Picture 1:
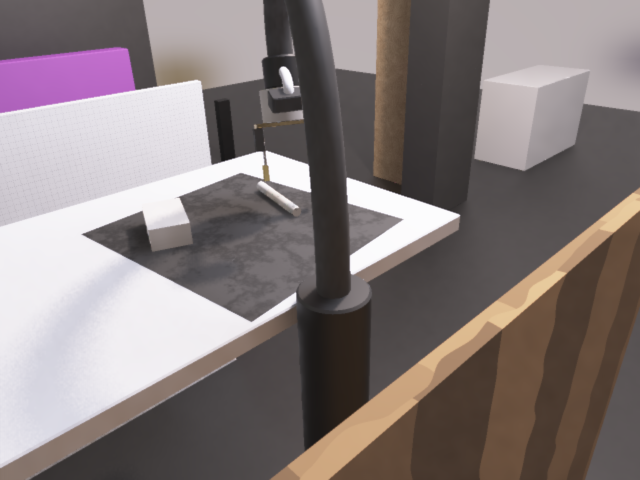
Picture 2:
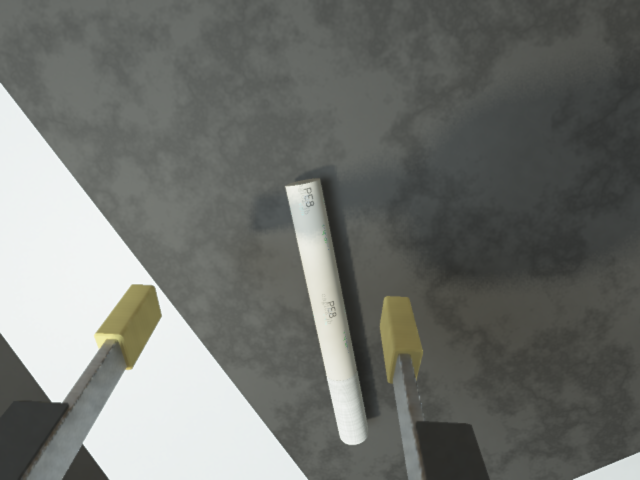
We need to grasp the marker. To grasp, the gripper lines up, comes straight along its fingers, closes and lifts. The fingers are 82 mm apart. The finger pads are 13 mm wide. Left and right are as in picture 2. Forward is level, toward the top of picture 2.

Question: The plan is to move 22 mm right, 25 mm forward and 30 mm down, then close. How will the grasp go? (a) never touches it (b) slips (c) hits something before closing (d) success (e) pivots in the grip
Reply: a

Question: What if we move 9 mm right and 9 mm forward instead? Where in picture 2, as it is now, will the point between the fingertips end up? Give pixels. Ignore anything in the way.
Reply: [295, 283]

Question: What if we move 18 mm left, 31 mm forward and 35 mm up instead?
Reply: [177, 257]

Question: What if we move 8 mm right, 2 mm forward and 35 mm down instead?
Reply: [299, 269]

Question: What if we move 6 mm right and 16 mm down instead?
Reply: [291, 289]
